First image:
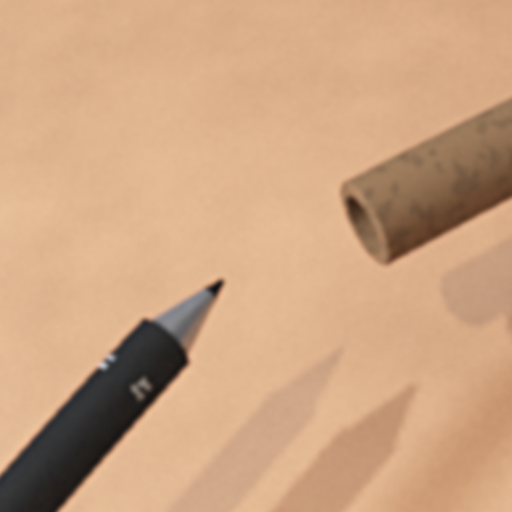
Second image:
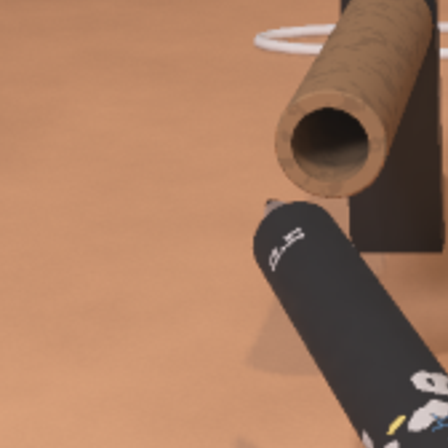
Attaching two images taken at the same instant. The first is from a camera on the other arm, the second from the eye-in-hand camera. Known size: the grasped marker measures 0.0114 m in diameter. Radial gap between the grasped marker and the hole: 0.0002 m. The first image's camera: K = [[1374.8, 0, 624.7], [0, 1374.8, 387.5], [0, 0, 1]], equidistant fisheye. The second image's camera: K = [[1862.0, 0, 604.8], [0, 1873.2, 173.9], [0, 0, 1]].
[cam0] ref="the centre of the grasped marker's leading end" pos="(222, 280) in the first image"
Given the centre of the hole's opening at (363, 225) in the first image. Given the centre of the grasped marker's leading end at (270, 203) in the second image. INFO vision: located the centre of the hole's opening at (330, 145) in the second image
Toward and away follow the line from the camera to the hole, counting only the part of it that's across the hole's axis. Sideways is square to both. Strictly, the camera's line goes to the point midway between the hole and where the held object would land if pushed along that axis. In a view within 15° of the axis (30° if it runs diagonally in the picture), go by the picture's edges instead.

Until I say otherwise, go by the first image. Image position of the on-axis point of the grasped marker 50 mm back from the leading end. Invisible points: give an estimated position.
(34, 487)
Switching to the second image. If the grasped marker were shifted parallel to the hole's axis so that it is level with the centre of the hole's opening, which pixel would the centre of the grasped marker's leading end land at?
(300, 146)
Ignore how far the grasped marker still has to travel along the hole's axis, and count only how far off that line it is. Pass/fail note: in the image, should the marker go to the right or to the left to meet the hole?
To the right
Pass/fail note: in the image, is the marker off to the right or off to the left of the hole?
Off to the left
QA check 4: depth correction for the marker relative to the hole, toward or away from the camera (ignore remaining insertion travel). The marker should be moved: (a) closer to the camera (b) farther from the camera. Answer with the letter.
a
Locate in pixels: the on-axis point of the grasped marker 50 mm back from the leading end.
(364, 345)
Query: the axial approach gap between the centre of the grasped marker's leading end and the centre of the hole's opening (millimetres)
26.7 mm
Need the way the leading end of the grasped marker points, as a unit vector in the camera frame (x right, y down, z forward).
[-0.37, -0.31, 0.87]
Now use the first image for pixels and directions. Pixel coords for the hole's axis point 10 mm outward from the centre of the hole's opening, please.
(315, 250)
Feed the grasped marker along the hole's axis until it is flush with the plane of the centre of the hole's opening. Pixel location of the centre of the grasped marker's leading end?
(350, 212)
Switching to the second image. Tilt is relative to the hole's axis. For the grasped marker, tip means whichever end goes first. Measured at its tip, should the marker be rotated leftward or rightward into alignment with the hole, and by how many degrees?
Rightward, 20.0°
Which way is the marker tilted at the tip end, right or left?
Left
